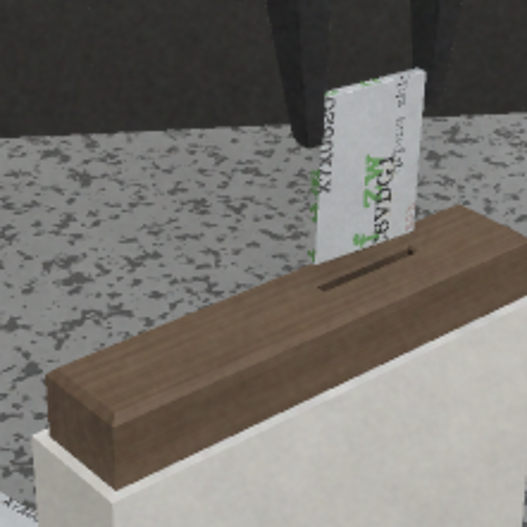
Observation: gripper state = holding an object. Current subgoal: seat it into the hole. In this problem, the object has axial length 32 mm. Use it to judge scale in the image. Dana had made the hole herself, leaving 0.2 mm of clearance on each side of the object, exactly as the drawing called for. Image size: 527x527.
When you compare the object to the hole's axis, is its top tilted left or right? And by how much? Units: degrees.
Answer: 1.7° right
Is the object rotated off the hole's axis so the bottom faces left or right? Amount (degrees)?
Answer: 1.7° left
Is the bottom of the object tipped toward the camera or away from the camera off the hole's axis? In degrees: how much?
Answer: 1.7° toward
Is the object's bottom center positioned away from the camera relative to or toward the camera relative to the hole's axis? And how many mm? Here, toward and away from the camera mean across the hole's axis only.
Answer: 14.1 mm toward
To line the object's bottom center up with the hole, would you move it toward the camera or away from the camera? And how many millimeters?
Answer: 14.1 mm away
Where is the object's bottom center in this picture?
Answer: (361, 246)
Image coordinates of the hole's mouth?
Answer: (367, 267)
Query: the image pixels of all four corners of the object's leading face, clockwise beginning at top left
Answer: (307, 261), (405, 227), (412, 232), (314, 266)
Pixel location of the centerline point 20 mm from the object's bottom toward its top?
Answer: (367, 145)
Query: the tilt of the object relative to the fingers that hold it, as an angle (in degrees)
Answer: 4.0
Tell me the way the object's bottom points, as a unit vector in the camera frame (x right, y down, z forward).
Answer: [-0.04, 0.92, 0.39]
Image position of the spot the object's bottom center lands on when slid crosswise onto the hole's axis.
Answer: (369, 211)
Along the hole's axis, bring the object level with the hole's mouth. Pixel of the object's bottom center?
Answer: (359, 304)
